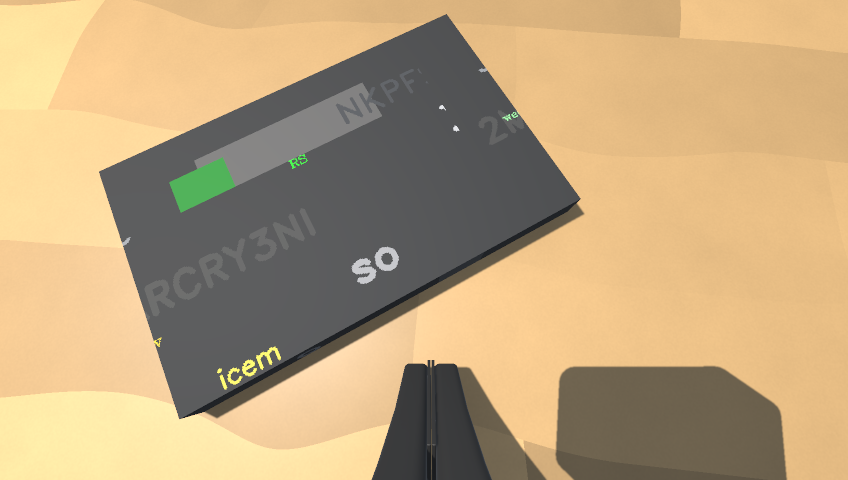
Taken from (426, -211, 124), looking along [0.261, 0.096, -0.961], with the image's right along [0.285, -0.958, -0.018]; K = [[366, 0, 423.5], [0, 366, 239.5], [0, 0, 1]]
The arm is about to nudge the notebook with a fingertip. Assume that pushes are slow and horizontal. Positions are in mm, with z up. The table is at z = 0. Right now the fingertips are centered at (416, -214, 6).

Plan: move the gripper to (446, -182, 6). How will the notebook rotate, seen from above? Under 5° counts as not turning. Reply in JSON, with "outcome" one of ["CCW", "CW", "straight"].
{"outcome": "straight"}

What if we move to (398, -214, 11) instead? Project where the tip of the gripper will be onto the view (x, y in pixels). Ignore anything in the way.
(414, 451)

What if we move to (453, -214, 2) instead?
(461, 268)

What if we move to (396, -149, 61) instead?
(7, 415)

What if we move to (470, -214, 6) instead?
(475, 219)

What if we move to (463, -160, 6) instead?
(320, 196)

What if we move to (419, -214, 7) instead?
(433, 372)
